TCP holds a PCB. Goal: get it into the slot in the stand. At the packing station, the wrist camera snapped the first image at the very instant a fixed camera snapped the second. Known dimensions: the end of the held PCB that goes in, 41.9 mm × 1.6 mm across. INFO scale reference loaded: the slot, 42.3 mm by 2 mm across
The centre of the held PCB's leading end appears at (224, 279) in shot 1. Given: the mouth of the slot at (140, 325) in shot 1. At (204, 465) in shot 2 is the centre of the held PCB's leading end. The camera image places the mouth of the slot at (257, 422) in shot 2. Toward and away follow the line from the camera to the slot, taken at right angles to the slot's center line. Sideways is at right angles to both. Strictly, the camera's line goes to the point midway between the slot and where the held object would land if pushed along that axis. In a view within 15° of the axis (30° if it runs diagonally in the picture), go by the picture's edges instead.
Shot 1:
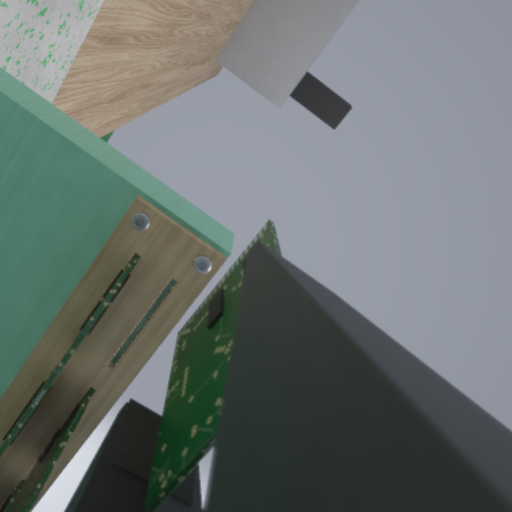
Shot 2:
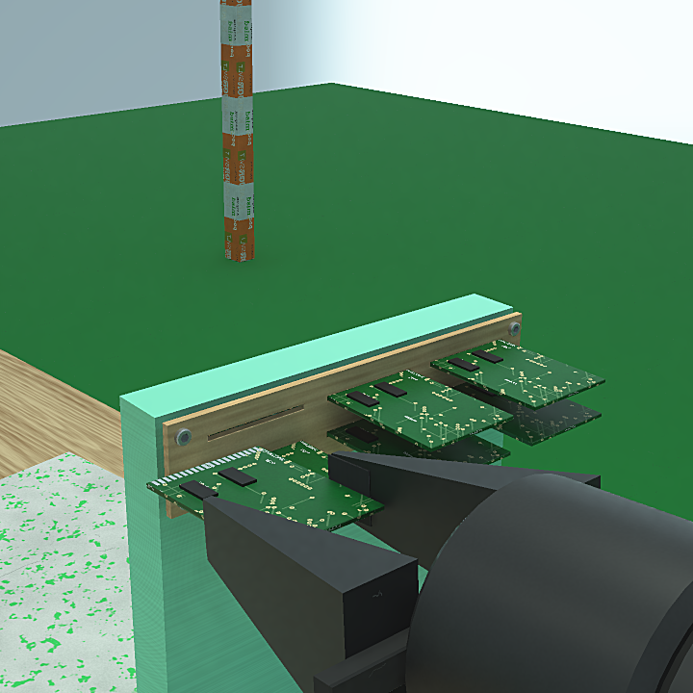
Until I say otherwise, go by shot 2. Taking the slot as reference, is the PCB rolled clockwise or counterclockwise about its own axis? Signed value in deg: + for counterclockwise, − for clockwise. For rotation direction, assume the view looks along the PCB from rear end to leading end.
-1
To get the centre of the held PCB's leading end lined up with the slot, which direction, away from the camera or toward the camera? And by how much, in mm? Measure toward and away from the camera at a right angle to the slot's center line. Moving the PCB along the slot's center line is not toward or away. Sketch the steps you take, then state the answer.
Shot 2: leading end at (204, 465), slot at (257, 422)
Shot 1: leading end at (224, 279), slot at (140, 325)
Let g be the gap along the axis, d the offset away from shot 2's camera, and s the offset downward in shot 2
s ≈ 21.4 mm
In shot 2 it looks -7.9 mm out along the axis: 0.69 g + 0.73 d - 0.03 s = -7.9
In shot 1 it looks 14.8 mm across the axis (right is positive): -0.77 d - 0.64 s = 14.8
Solving: g = 28.6 mm, d = -37.0 mm
Final answer: away, 37.0 mm
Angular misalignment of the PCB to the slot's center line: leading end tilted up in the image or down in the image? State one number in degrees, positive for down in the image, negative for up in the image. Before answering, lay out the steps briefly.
Leading end at (204, 465)
50 mm back along its center line: (304, 518)
If it were straight, that would be at (304, 530)
The difference has a component of 10.4 px up in the image
At about 3.59 px/mm, that's 10.4 / 3.59 = 2.9 mm
Its rear end leans asin(2.9 / 50) = 3° that way, so its leading end points down in the image
Final answer: 3
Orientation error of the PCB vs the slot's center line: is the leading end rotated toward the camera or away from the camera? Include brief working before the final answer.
If it were straight, the PCB would be seen about 42° from end-on
It's seen about 40° from end-on
Its rear end leans 42 - 40 = 2° toward the camera, so its leading end points away from the camera
Final answer: away
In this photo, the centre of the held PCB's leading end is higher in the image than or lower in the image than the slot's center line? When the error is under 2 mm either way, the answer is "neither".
lower
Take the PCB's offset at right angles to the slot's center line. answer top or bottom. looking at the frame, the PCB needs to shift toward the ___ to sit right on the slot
top
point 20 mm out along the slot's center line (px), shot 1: (126, 354)
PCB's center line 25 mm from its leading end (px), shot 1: (222, 326)
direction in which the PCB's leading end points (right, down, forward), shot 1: [0.02, -0.35, 0.94]
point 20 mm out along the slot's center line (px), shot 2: (292, 441)
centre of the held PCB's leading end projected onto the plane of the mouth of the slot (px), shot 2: (154, 434)
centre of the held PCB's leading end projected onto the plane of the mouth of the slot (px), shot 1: (230, 246)
